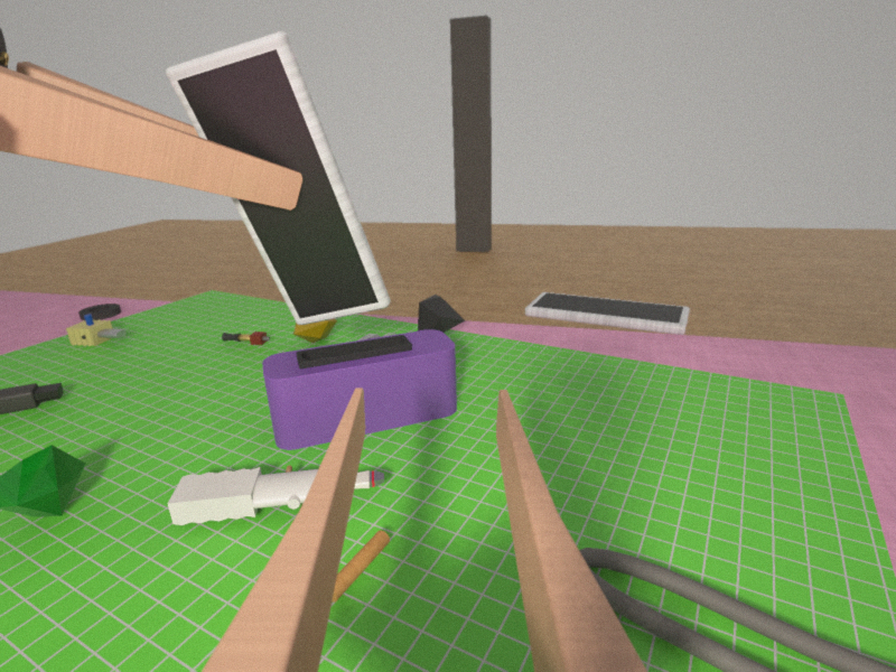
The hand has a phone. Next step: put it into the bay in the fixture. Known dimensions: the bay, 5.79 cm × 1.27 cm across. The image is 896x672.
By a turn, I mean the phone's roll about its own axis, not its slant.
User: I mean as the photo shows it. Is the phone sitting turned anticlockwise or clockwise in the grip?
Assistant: clockwise
